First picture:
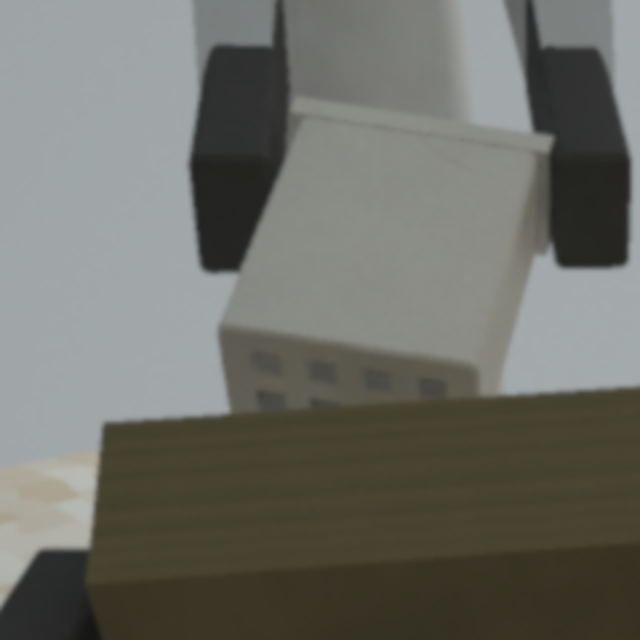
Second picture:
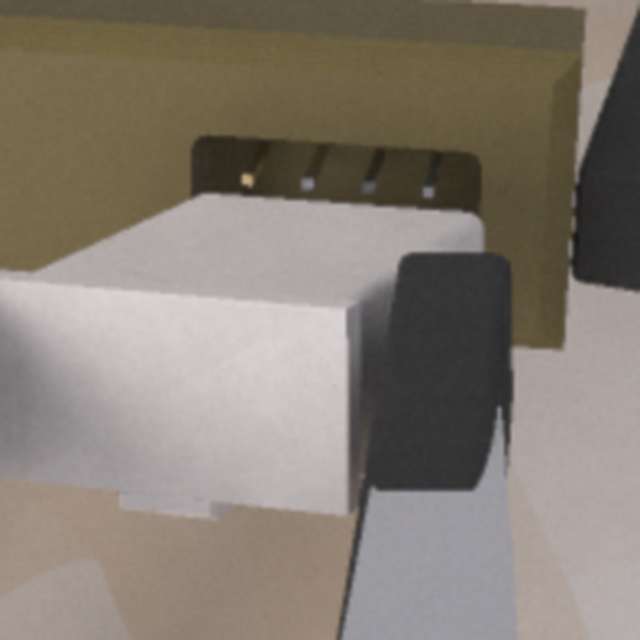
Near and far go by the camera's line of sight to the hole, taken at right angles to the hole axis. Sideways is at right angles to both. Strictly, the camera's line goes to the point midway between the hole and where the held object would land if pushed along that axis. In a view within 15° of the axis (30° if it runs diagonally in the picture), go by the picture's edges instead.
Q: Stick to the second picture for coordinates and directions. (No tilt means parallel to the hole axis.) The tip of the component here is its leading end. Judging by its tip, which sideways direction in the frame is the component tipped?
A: Right
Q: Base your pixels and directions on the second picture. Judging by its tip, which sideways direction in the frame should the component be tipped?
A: Left
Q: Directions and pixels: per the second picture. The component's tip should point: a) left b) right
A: a
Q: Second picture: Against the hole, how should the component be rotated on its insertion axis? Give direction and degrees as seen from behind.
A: Clockwise 3°
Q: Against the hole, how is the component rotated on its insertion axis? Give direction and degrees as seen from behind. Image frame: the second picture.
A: Anticlockwise 3°
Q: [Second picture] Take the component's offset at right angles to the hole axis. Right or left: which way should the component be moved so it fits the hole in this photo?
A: left
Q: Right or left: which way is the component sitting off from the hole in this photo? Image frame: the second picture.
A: right
